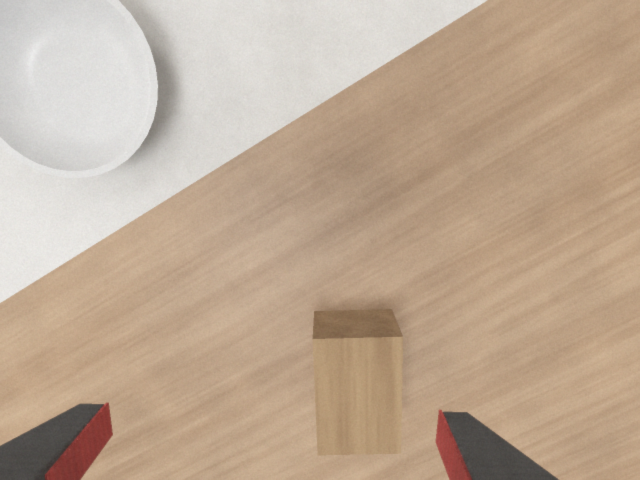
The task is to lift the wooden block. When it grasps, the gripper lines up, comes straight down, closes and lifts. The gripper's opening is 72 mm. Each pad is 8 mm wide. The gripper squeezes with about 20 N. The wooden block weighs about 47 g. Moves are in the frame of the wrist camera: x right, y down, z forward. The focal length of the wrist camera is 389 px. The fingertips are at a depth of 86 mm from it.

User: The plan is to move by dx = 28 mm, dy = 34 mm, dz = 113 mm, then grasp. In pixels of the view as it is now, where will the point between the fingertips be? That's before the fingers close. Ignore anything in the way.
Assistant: [354, 385]

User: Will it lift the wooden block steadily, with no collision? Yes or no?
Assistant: Yes
